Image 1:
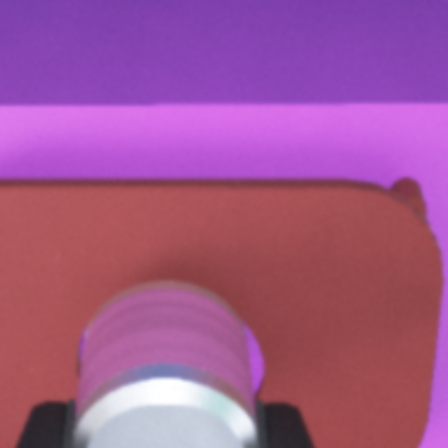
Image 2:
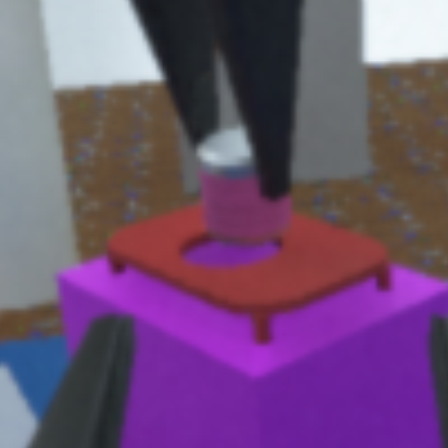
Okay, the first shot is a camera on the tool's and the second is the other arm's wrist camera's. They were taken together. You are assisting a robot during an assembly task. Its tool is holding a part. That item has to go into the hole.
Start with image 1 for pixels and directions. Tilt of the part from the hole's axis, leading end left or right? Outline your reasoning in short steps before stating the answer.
Leading end at (166, 343)
20 mm back along its center line: (165, 424)
If it were straight, that would be at (151, 417)
The difference has a component of 15.3 px right
At about 7.07 px/mm, that's 15.3 / 7.07 = 2.2 mm
Its back end leans asin(2.2 / 20) = 6° that way, so its leading end points left
Final answer: Left
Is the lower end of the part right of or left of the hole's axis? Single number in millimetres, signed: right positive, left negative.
-1.3
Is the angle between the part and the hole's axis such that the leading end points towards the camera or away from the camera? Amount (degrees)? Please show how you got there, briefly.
If it were straight, the part would be seen about 32° from end-on
It's seen about 35° from end-on
Its back end leans 35 - 32 = 3° away from the camera, so its leading end points towards the camera
Final answer: 3° towards
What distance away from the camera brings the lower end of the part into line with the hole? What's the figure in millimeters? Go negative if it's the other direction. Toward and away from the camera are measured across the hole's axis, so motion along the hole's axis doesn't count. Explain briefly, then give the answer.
Image 1: leading end at (166, 343), hole at (169, 371)
Image 2: leading end at (248, 231), hole at (230, 246)
Let g be the gap along the axis, d the offset away from image 1's camera, and s the offset to the right in image 1
s ≈ -1.3 mm
In image 1 it looks -4.2 mm out along the axis: 0.56 g + 0.83 d + 0.01 s = -4.2
In image 2 it looks 4.1 mm out along the axis: 0.93 g - 0.15 d - 0.33 s = 4.1
Solving: g = 2.8 mm, d = -7.0 mm
Final answer: 7.0
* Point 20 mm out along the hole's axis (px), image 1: (155, 445)
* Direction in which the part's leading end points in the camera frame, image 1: [-0.02, -0.58, 0.81]
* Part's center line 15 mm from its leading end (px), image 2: (245, 185)
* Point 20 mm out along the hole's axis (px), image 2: (224, 182)
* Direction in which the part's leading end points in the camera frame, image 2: [0.03, 0.87, 0.49]
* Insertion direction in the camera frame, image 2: [0.05, 0.92, 0.38]
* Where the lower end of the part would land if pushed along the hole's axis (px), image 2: (249, 240)
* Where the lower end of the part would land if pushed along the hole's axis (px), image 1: (167, 334)
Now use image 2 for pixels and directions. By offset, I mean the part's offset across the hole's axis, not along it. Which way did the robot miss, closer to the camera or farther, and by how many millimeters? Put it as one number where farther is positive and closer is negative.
+4.1 mm
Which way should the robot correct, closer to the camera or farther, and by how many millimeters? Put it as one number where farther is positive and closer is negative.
-4.1 mm
